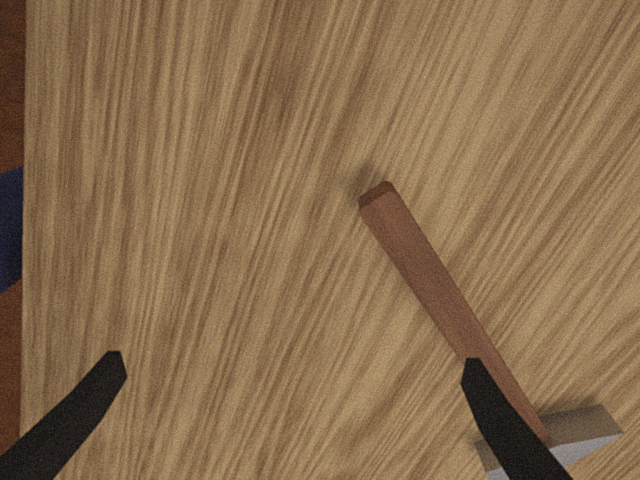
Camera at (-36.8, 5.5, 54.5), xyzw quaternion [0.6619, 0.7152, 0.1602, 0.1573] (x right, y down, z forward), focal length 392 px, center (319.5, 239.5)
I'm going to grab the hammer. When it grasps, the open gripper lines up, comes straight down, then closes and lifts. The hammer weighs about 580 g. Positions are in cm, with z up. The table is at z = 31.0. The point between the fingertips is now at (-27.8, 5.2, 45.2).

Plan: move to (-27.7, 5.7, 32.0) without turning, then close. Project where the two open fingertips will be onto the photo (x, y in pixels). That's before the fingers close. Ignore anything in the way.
(229, 212) and (401, 215)

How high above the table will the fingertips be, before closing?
1.0 cm

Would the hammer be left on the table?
Yes.
